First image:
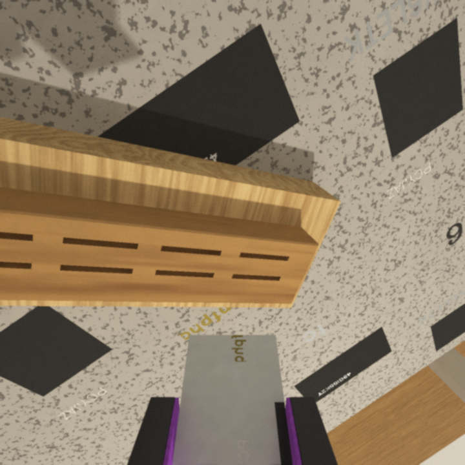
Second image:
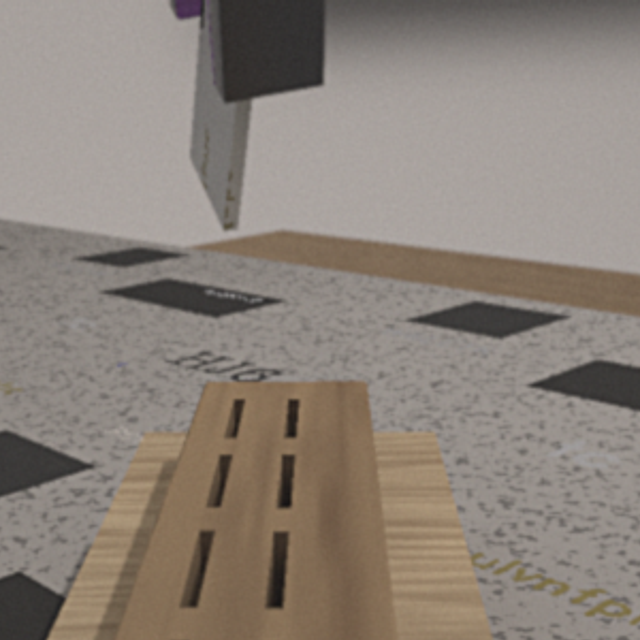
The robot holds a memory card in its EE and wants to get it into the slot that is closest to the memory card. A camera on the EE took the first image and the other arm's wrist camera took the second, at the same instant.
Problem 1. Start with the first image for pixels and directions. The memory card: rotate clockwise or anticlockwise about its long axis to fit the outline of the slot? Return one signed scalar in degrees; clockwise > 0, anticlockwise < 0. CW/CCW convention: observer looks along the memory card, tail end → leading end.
+18
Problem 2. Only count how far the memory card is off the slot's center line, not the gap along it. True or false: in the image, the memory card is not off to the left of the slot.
True
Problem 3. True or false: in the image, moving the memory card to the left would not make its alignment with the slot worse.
True
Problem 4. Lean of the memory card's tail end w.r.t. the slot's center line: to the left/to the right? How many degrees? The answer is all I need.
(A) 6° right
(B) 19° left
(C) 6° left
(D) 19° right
B
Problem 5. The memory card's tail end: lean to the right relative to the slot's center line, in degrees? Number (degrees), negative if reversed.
-19
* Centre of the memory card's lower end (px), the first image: [232, 336]
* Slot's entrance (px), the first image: [192, 250]
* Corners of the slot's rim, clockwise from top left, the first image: [161, 245], [221, 250], [220, 255], [160, 251]
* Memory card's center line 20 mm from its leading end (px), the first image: [232, 407]
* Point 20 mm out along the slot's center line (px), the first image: [205, 282]
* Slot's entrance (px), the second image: [220, 479]
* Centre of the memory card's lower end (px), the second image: [212, 193]
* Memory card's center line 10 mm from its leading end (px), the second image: [218, 124]
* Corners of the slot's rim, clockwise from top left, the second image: [219, 454], [233, 454], [220, 508], [205, 508]
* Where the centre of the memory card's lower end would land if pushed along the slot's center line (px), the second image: [220, 477]
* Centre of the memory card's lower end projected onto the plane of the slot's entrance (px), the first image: [195, 251]
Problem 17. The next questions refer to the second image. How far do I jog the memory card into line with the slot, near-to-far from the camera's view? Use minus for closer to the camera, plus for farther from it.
-1.1 mm
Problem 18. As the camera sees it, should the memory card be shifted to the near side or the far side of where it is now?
the near side
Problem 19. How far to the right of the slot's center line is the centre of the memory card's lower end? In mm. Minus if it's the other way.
+0.1
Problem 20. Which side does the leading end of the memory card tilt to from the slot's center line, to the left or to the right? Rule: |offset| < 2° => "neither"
Left
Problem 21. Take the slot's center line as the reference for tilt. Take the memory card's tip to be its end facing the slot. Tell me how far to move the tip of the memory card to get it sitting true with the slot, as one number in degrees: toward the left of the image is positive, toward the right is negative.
-7°
